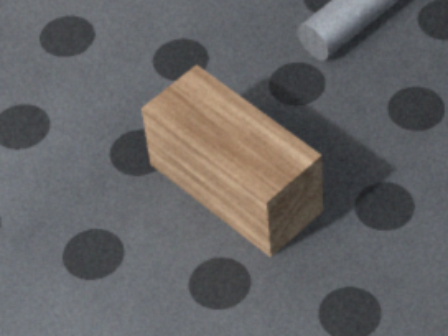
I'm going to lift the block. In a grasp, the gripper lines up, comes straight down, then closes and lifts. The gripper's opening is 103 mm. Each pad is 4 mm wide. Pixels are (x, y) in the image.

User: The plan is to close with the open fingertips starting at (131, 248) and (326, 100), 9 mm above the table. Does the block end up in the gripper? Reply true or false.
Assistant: true
